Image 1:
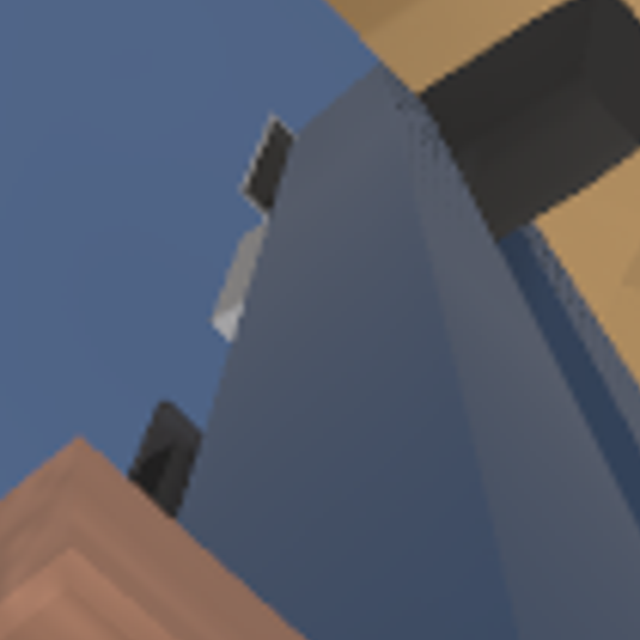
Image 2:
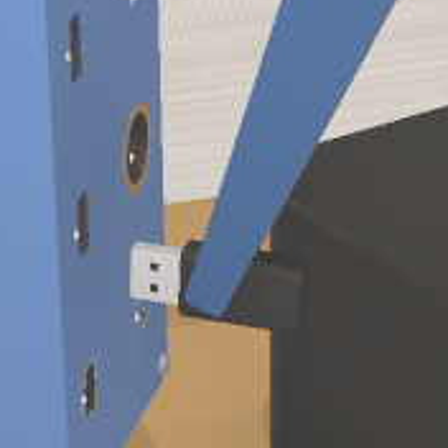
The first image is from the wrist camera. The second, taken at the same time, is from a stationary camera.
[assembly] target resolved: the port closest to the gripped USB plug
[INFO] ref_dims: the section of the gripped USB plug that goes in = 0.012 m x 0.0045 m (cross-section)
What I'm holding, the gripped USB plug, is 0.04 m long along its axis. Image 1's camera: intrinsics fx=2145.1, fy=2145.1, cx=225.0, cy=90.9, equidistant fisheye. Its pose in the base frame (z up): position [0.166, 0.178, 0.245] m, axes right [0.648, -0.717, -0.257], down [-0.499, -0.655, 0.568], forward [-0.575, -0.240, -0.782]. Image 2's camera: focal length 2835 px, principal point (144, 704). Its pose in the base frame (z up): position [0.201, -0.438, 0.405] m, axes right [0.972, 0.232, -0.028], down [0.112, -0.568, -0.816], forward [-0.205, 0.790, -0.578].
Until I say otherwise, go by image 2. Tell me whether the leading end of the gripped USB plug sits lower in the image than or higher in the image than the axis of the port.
lower

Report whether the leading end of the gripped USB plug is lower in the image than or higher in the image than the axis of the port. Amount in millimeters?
8.6 mm lower

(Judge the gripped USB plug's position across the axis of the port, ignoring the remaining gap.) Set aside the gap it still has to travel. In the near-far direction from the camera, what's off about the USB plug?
It's too far from the camera.

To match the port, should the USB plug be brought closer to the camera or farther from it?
Closer

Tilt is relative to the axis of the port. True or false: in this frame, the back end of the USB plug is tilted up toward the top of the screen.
False
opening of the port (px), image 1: (165, 476)
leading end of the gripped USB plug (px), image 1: (243, 295)
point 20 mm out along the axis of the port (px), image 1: (339, 385)
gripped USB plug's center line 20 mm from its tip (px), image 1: (423, 185)
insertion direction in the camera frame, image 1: [-0.69, 0.46, 0.56]
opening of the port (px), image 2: (83, 224)
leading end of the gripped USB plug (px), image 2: (133, 269)
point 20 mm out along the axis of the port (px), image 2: (169, 233)
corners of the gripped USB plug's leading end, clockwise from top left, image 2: (136, 240), (135, 288), (129, 297), (130, 249)
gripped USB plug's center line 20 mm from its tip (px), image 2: (218, 282)
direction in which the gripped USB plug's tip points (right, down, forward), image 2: [-0.96, -0.19, 0.23]
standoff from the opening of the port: 9.7 mm
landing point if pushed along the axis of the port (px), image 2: (92, 264)
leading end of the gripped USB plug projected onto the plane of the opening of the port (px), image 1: (164, 341)

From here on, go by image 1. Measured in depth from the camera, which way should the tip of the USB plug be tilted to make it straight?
Away from the camera

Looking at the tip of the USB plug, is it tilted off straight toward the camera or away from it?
Toward
